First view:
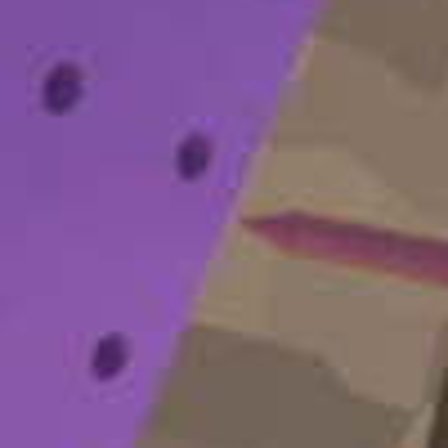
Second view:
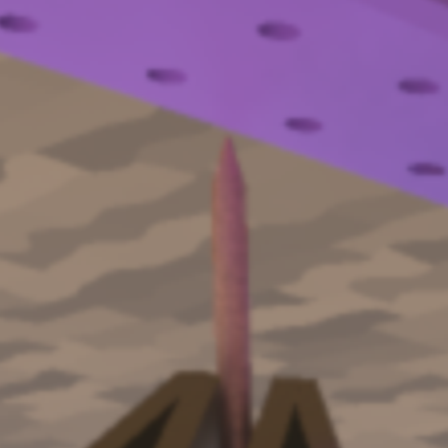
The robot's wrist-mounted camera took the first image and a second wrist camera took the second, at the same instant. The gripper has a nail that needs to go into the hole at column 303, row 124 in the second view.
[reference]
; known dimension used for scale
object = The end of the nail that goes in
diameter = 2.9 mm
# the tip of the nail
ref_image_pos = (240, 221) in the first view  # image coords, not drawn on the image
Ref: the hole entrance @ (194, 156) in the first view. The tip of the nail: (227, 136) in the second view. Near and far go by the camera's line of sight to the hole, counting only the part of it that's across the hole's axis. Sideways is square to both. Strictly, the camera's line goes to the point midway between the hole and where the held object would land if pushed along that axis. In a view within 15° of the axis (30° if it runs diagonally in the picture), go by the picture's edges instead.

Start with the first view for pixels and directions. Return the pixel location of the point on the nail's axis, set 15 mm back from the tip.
(432, 261)

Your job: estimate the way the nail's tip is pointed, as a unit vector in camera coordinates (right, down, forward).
[-0.88, -0.08, 0.47]

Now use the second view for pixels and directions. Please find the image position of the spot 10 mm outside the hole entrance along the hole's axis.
(292, 243)

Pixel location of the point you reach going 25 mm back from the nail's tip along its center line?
(236, 438)

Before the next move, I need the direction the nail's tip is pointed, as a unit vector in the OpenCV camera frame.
[-0.05, -1.00, 0.08]

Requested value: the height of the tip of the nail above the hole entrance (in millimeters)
0.2 mm

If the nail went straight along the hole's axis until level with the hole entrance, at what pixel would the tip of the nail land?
(227, 134)

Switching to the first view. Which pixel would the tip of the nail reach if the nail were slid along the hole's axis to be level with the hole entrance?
(238, 220)

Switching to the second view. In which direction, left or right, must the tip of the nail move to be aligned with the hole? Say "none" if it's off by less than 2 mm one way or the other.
Right

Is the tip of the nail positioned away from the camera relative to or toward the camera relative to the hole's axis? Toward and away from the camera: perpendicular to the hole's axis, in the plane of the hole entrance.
Away

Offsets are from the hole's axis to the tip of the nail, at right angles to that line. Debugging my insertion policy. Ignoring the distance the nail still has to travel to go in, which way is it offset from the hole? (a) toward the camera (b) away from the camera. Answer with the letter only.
b

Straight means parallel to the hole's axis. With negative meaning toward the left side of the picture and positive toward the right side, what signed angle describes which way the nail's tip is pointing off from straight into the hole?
-7°

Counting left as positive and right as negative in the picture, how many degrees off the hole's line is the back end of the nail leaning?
-7°

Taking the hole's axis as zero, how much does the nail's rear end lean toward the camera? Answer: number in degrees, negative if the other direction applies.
-4

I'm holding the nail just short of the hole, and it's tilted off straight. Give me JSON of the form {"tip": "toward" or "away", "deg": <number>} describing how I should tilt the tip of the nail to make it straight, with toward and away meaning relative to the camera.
{"tip": "away", "deg": 4}
